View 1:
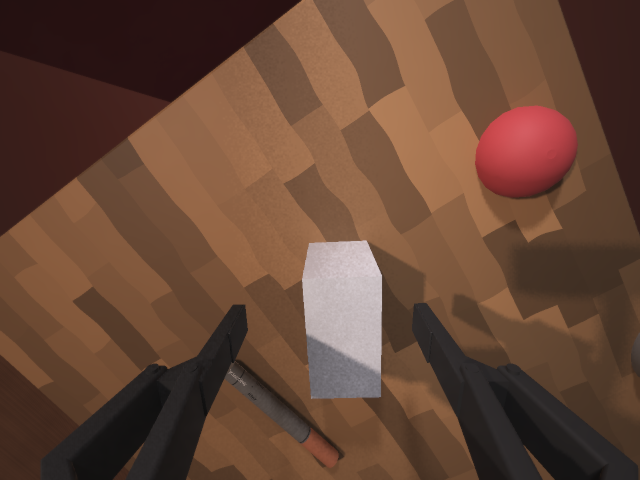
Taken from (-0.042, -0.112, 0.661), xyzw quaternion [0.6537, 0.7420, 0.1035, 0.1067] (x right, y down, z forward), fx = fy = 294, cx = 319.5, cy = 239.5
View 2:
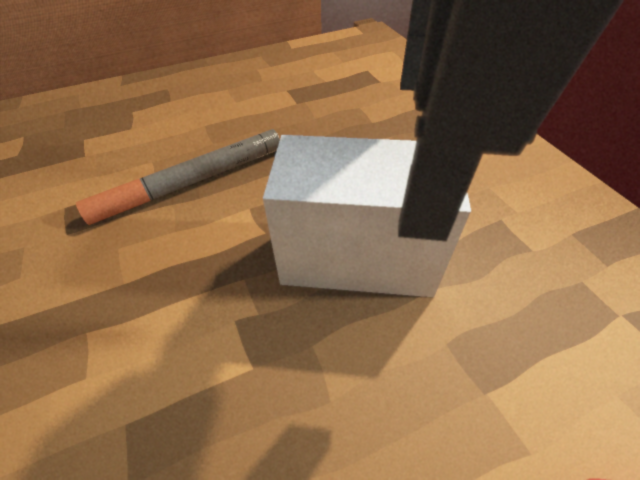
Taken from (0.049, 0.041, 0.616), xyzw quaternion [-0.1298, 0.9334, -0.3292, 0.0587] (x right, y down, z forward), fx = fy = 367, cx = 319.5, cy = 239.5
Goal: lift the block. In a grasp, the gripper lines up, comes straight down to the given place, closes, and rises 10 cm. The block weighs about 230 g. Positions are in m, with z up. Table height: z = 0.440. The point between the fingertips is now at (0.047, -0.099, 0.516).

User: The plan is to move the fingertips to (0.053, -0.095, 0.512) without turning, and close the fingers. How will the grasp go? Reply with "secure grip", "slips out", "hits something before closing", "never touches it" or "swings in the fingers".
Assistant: never touches it

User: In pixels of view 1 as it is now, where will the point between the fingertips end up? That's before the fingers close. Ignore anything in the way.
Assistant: (335, 323)

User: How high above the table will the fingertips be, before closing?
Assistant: 0.072 m
